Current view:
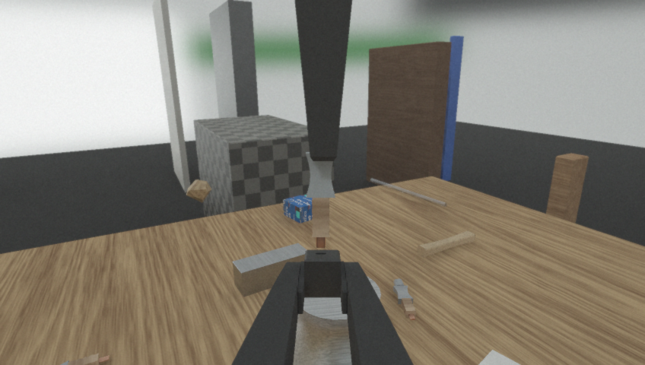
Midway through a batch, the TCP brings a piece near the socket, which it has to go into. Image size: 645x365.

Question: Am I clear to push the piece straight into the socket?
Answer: Yes. It's lined up and straight, so slide it straight in.

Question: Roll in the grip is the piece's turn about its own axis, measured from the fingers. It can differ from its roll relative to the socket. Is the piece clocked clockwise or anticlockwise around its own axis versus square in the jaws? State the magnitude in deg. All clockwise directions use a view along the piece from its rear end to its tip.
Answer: Hard to tell from this view: somewhere between 7 degrees clockwise and 43 degrees anticlockwise. I'd look again from closer, or from another side.

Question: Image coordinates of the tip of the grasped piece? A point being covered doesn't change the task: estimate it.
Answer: (320, 247)

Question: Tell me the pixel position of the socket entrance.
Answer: (320, 253)

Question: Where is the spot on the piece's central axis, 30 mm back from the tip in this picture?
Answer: (320, 174)

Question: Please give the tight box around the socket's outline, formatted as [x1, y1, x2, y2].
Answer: [315, 252, 325, 254]

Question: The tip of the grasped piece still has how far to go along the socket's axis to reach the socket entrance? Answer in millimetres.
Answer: 2.5 mm

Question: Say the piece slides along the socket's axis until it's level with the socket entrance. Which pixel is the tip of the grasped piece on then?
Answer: (320, 253)
